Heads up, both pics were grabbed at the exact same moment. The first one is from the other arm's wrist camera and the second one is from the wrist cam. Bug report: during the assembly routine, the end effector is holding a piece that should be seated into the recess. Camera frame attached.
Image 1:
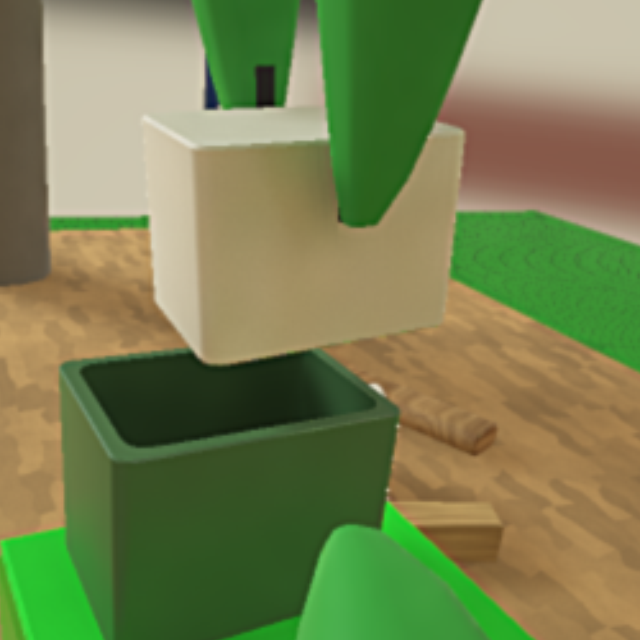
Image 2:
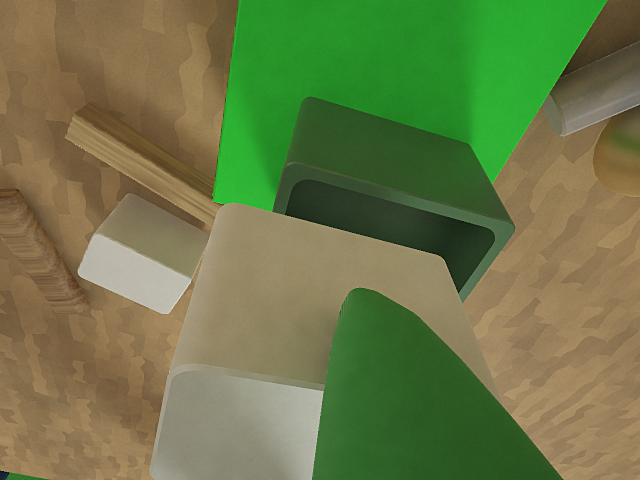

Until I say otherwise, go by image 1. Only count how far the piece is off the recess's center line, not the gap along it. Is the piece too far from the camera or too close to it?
Too far from the camera, by 7.6 mm.
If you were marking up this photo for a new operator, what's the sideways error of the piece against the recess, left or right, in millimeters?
Right, 13.0 mm
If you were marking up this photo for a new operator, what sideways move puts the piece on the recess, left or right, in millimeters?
Left, 13.0 mm
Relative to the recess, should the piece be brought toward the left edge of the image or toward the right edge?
It should be brought toward the left edge.
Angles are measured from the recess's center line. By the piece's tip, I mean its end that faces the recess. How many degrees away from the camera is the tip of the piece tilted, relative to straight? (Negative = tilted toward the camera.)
3°
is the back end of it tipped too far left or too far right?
left
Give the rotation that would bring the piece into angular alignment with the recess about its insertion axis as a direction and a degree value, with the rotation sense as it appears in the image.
anticlockwise 3 deg
